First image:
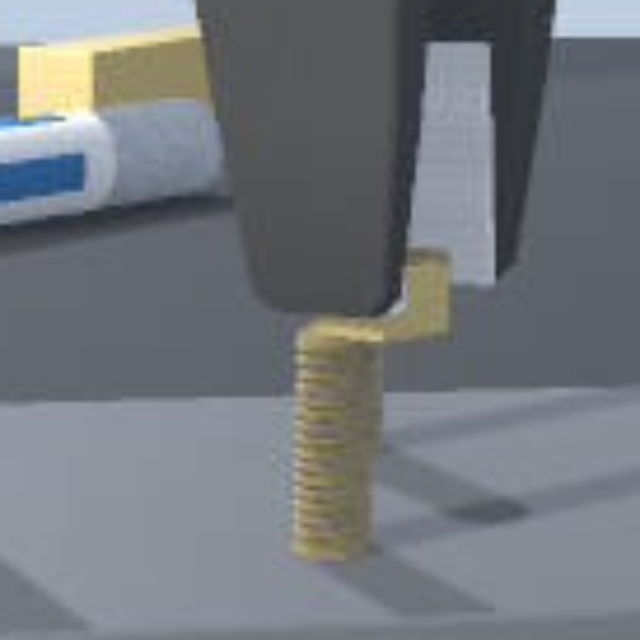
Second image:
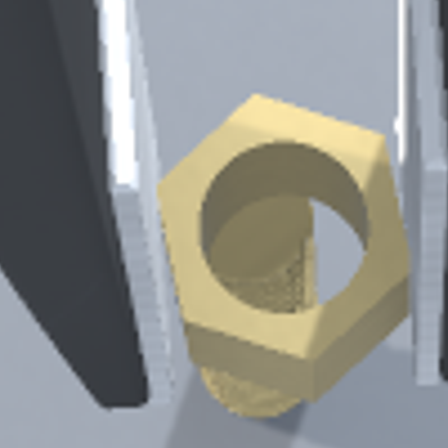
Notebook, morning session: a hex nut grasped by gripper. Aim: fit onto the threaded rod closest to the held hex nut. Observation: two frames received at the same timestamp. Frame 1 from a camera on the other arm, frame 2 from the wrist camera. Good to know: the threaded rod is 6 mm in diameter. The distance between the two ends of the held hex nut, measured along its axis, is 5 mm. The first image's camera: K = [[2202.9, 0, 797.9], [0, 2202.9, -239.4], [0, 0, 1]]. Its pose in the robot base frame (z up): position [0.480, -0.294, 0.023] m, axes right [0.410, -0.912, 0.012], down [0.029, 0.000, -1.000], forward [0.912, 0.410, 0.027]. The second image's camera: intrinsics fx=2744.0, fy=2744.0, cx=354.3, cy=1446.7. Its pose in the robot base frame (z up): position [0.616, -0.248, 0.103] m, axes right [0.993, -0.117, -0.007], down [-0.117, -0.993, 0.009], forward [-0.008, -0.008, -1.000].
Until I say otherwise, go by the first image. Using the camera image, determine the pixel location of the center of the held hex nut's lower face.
[381, 327]
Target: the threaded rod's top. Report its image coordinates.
[336, 330]
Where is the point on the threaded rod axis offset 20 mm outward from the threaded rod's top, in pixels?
[340, 60]
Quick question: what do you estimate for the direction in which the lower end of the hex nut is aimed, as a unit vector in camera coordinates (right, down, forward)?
[-0.03, 1.00, -0.02]
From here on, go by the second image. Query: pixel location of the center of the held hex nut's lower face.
[287, 277]
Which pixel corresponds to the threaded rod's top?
[243, 215]
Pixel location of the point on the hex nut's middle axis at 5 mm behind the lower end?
[283, 228]
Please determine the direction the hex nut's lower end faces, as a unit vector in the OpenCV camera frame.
[0.00, -0.02, 1.00]
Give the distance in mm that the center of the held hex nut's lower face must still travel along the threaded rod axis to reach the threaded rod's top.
0.2 mm
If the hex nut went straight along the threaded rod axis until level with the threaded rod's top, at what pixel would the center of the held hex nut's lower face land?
[287, 279]
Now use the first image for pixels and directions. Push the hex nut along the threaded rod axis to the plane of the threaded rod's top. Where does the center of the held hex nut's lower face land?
[381, 330]
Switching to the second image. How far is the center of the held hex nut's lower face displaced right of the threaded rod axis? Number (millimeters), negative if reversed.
1.6
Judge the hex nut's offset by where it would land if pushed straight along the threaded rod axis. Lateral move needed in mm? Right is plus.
-1.6 mm
